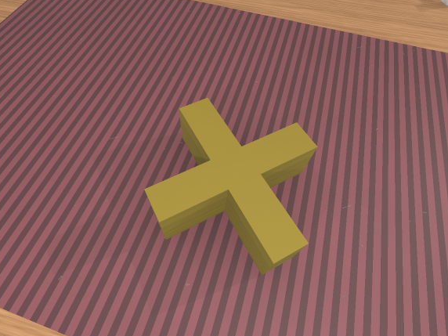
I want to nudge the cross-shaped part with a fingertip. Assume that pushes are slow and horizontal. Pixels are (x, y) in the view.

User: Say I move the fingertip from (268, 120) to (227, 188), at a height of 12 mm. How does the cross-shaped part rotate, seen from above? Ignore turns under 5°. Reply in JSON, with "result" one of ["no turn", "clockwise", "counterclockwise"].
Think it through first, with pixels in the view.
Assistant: In the view, it goes mostly down.
The center of mass is at (232, 179).
The push's line passes through the center of mass.
Pushing down, through the center of mass, slides it with almost no turn.
Answer: {"result": "no turn"}
